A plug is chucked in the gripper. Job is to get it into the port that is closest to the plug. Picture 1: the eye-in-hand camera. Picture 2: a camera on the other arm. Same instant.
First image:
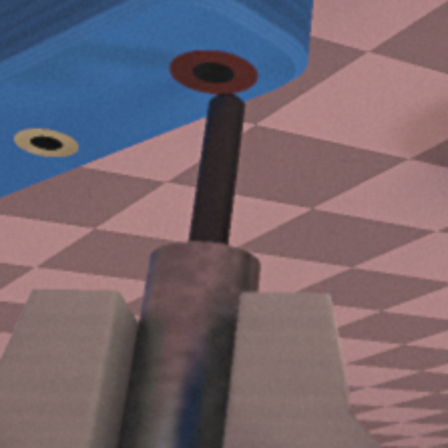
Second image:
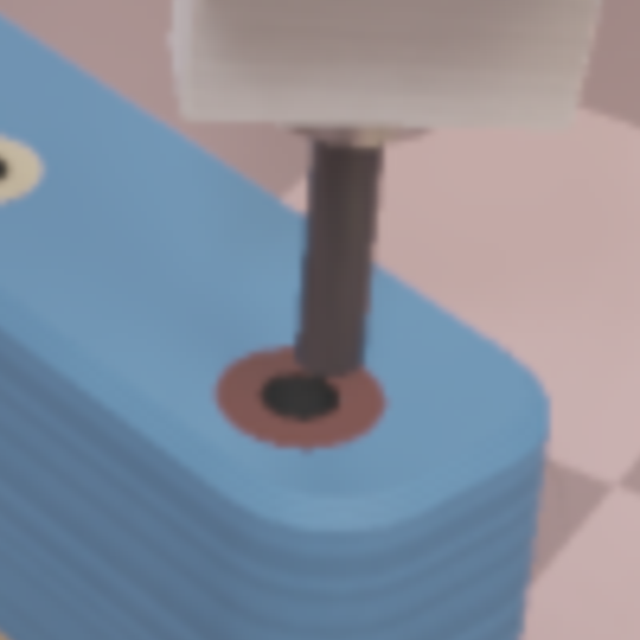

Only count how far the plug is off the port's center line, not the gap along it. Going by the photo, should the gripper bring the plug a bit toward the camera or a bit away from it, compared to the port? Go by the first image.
A bit away from the camera, 1.6 mm.
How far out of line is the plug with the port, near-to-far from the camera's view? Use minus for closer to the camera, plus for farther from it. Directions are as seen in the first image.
-1.6 mm
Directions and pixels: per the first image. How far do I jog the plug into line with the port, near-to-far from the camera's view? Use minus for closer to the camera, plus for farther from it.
+1.6 mm
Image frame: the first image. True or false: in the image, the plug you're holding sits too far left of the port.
False
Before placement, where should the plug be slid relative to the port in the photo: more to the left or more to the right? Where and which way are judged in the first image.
It should be slid more to the left.
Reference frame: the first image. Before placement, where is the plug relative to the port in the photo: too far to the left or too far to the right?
It's too far to the right.
